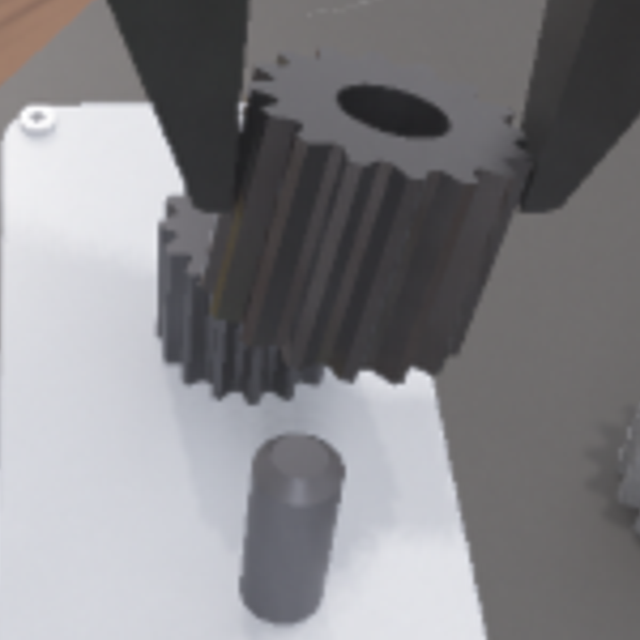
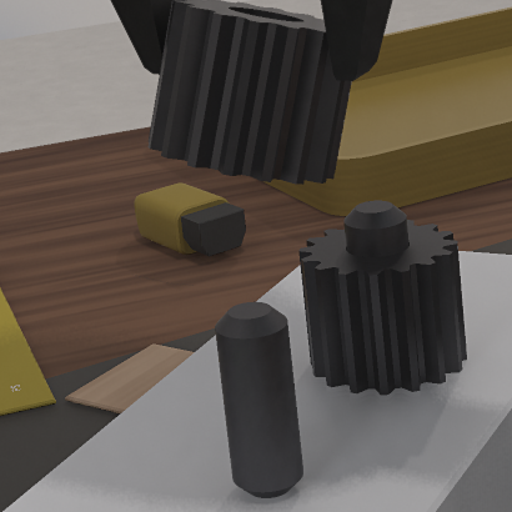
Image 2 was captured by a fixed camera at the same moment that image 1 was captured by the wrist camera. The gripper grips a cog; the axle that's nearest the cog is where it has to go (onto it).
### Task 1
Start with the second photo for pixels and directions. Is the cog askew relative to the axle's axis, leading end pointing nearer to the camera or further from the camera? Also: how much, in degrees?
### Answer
6° nearer
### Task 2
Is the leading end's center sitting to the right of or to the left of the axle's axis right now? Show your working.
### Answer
Leading end at (240, 159), axle at (249, 310)
Gap along the axis ≈ 21.7 mm
Pushed straight on, it lands at (257, 310)
Its miss has a component of 7.5 px to the right
Scale that way ≈ 7.24 px/mm
Offset = 7.5 / 7.24 = 1.0 mm
Final answer: right
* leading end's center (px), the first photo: (331, 307)
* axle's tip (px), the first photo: (300, 456)
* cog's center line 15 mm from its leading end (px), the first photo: (376, 163)
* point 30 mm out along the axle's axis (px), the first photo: (330, 244)
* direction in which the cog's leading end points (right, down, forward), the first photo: [-0.19, 0.75, 0.64]
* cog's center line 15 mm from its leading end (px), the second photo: (259, 51)
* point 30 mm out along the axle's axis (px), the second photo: (226, 101)
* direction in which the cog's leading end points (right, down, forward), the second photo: [-0.17, 0.98, 0.11]
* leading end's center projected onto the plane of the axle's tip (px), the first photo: (309, 454)
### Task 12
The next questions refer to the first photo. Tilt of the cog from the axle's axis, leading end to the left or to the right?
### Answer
left
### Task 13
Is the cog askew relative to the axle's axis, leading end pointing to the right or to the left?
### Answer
left
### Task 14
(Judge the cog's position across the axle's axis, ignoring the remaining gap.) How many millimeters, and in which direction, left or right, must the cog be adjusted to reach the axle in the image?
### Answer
0.9 mm, left
